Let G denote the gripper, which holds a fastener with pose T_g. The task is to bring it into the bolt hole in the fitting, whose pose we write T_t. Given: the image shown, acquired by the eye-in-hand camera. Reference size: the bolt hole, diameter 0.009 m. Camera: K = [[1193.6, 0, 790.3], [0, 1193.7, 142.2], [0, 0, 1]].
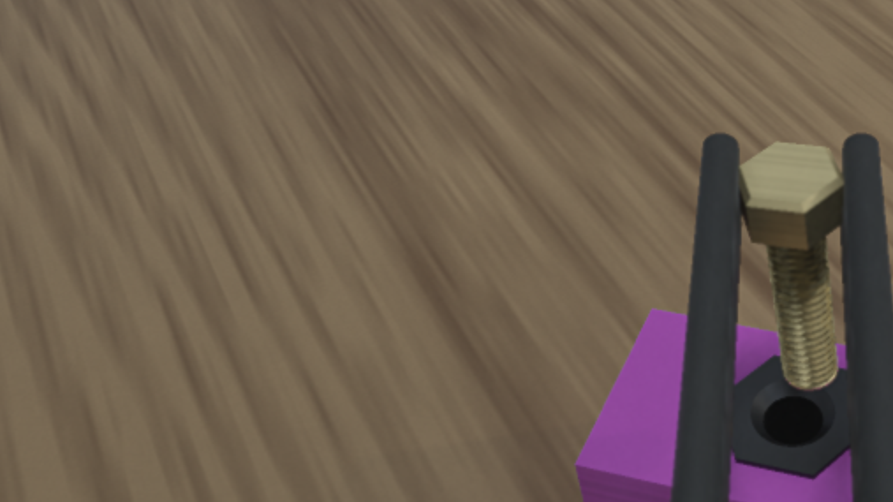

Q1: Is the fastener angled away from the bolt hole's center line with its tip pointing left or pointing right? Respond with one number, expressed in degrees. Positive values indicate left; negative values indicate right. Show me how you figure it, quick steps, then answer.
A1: Tip at (810, 369)
30 mm back along its center line: (792, 210)
If it were straight, that would be at (806, 212)
The difference has a component of 13.9 px left
At about 7.94 px/mm, that's 13.9 / 7.94 = 1.8 mm
Its top leans asin(1.8 / 30) = 3° that way, so its tip points right
Answer: -3

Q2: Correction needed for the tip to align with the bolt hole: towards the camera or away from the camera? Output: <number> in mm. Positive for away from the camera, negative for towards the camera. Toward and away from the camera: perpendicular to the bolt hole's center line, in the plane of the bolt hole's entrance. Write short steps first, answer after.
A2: Tip at (810, 369), bolt hole at (792, 411)
Gap along the axis ≈ 10.9 mm
Pushed straight in, it lands at (811, 418)
Its miss has a component of 7.2 px towards the camera
Scale that way ≈ 5.45 px/mm
Offset = 7.2 / 5.45 = 1.3 mm
Answer: 1.3

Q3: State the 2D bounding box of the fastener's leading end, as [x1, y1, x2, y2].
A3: [783, 349, 837, 391]

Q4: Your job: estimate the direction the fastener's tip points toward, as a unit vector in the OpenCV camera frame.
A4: [0.08, 0.79, 0.61]
